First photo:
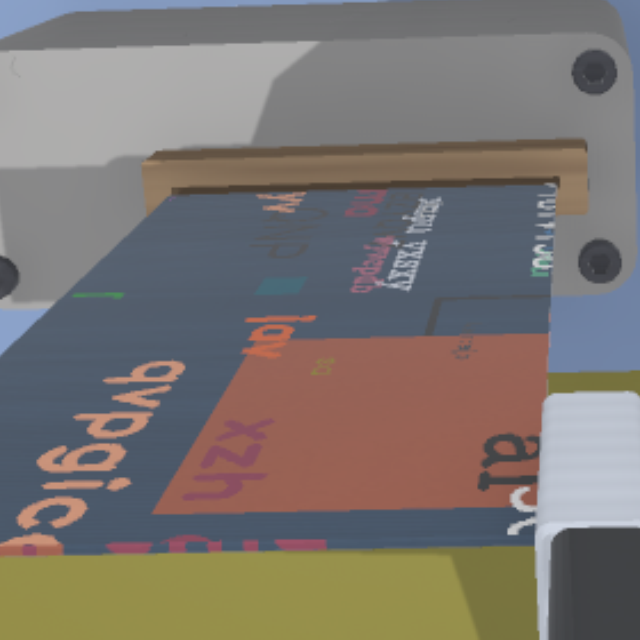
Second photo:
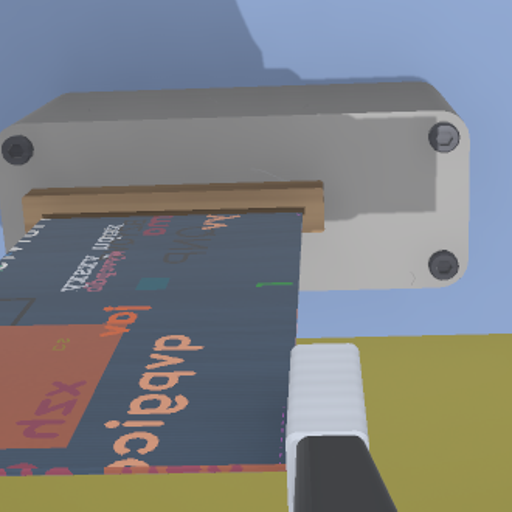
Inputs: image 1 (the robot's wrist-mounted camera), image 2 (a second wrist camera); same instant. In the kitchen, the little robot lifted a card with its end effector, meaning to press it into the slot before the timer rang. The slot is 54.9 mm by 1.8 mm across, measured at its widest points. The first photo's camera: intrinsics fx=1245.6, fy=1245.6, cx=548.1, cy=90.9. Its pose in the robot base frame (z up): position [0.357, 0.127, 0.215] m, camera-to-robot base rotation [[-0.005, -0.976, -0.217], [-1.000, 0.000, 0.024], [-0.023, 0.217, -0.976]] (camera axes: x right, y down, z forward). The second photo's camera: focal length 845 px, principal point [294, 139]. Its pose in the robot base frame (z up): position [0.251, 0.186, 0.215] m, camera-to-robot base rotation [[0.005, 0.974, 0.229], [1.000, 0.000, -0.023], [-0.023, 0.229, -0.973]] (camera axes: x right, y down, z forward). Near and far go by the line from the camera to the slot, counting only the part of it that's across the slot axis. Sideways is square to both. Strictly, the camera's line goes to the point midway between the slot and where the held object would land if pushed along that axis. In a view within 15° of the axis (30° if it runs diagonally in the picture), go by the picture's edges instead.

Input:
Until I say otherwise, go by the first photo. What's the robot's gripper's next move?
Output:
It's lined up and straight, so push it straight in.
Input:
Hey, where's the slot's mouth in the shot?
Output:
[364, 187]
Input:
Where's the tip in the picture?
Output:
[362, 192]
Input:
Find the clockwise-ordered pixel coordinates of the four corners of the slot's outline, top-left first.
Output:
[175, 187], [555, 176], [555, 188], [176, 199]
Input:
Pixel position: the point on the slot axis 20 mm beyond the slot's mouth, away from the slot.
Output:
[338, 234]
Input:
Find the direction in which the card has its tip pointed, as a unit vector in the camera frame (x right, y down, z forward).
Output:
[0.02, -0.22, 0.98]
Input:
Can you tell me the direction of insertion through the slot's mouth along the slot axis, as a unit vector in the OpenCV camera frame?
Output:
[0.02, -0.22, 0.98]
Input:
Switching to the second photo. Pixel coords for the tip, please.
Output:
[171, 217]
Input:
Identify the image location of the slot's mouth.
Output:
[173, 214]
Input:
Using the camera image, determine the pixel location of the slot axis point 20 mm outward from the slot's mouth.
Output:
[155, 248]
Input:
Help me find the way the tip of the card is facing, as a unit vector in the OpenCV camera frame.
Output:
[0.03, -0.23, 0.97]
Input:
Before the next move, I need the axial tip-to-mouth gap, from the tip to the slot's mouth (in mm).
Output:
2.1
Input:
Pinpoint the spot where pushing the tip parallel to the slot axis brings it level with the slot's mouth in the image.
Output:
[173, 214]
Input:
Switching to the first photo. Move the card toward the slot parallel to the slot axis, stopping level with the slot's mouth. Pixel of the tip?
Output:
[364, 188]
